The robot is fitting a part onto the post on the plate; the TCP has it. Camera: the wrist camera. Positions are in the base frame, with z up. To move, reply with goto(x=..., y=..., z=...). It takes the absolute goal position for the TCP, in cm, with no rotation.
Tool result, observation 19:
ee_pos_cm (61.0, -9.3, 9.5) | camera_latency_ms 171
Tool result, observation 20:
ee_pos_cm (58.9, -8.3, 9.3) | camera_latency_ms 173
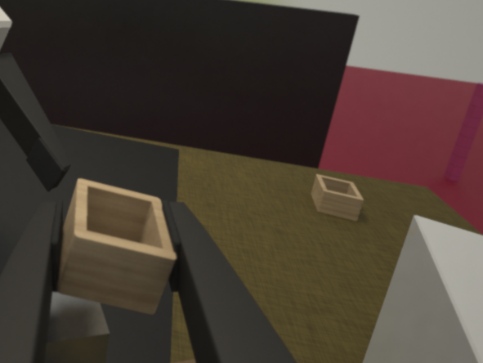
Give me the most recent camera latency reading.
173 ms
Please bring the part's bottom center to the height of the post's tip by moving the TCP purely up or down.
goto(x=58.9, y=-8.3, z=8.0)
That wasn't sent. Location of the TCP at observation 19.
(61.0, -9.3, 9.5)
